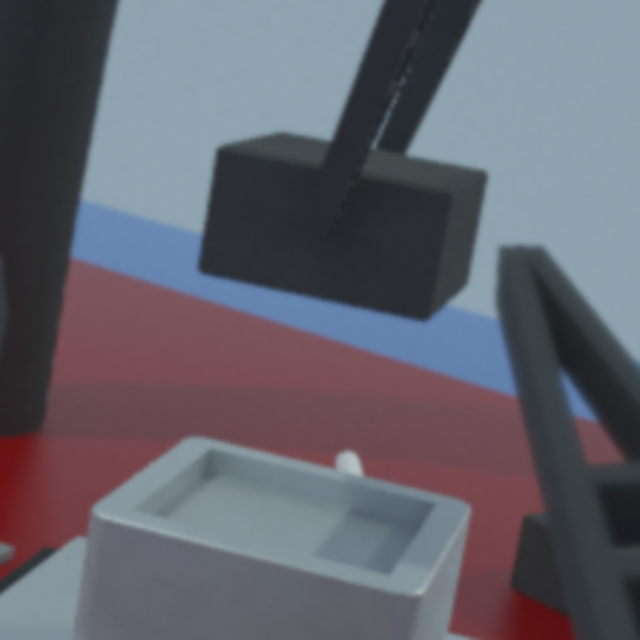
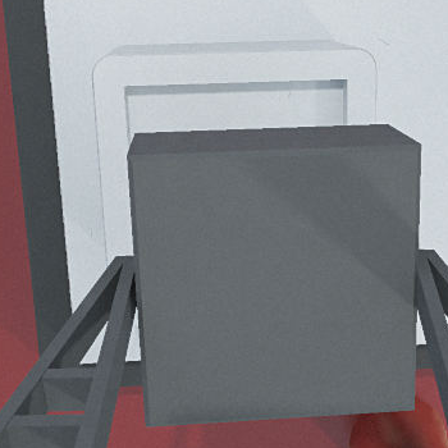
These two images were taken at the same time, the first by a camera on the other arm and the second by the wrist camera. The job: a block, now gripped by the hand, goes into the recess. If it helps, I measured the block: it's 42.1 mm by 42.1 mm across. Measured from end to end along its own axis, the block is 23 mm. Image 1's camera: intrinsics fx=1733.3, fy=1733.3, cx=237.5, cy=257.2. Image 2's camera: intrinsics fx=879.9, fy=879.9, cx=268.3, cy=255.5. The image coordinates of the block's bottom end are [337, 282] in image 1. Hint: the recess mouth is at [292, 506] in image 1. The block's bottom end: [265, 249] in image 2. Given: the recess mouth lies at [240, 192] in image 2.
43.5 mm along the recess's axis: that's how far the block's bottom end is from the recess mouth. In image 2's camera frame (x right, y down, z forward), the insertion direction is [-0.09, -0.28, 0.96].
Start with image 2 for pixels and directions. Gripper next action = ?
It's lined up and straight, so push it straight in.
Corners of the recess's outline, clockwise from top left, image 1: [131, 510], [210, 448], [437, 503], [389, 575]
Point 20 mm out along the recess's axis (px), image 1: [309, 404]
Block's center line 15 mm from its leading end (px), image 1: [351, 202]
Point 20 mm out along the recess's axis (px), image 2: [246, 213]
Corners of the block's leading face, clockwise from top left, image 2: [140, 136], [382, 128], [379, 351], [154, 364]
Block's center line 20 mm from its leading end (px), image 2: [277, 284]
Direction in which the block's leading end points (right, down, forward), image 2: [-0.09, -0.28, 0.96]
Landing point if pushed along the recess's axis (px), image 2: [247, 195]
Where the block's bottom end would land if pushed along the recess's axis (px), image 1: [298, 505]
